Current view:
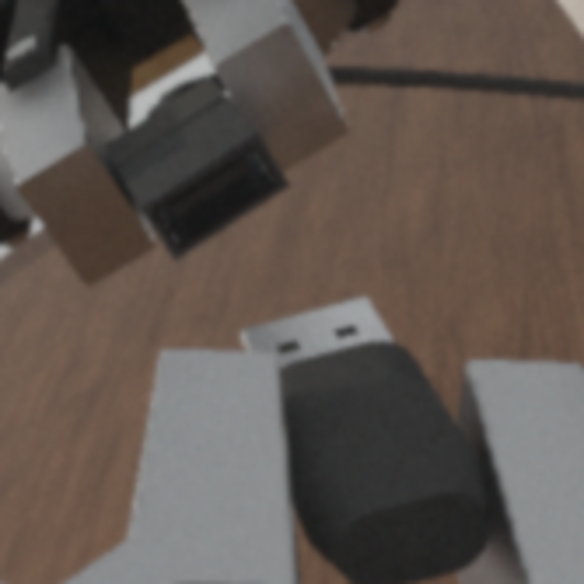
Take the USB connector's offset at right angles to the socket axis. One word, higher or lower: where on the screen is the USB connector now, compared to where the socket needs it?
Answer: lower
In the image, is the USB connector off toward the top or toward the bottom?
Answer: Bottom
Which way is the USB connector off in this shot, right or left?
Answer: It's off to the right.
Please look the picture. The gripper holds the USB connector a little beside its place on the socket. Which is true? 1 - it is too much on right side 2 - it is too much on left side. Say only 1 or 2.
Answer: 1
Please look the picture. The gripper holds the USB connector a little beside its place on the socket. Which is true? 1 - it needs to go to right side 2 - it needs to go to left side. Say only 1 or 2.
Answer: 2
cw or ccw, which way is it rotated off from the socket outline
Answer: cw
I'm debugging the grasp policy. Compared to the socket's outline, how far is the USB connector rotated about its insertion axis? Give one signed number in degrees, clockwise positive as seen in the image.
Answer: 18°
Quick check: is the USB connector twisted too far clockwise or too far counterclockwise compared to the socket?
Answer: clockwise
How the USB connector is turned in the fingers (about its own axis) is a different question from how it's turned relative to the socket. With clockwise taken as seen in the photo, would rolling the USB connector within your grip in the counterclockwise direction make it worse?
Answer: Yes
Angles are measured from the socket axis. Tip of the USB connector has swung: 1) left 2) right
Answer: 2
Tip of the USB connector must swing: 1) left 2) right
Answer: 1
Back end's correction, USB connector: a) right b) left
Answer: a
